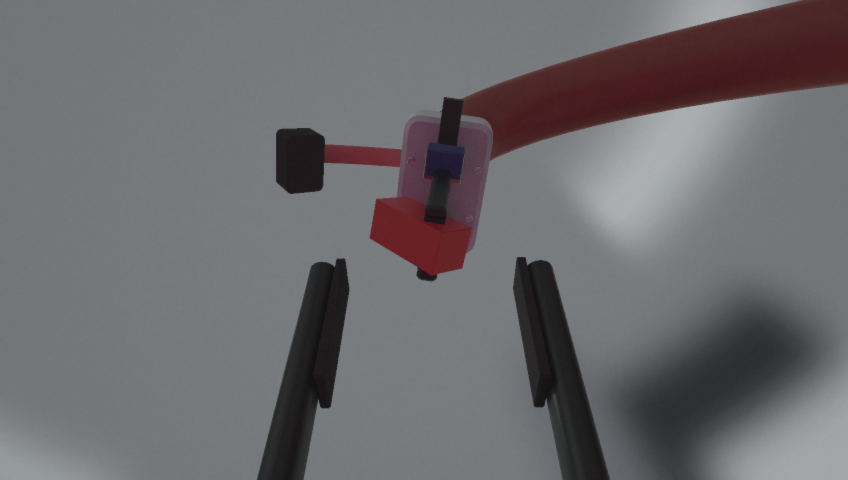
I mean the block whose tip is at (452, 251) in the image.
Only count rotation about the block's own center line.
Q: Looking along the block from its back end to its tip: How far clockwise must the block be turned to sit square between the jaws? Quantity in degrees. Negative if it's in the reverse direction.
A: 5

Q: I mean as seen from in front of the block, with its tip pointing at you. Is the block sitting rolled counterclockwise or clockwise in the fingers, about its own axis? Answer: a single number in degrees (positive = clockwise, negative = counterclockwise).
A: 5
